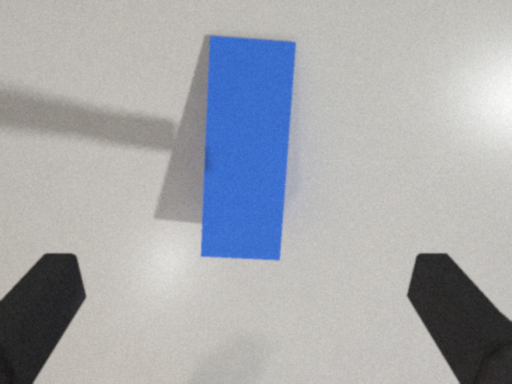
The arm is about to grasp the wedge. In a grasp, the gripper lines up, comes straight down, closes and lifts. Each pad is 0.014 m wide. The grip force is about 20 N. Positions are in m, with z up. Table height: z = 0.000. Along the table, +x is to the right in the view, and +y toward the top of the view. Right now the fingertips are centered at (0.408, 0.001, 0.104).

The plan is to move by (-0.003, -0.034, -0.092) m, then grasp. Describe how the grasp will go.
It's held firmly, and lifts cleanly.

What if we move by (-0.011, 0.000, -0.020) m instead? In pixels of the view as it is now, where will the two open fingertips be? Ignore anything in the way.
(76, 239) and (355, 239)

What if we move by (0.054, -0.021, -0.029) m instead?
(261, 270) and (502, 269)

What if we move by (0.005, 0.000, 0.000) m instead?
(101, 276) and (428, 275)

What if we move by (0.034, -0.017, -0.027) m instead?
(209, 267) and (458, 267)

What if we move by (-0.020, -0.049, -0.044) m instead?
(102, 302) and (311, 301)
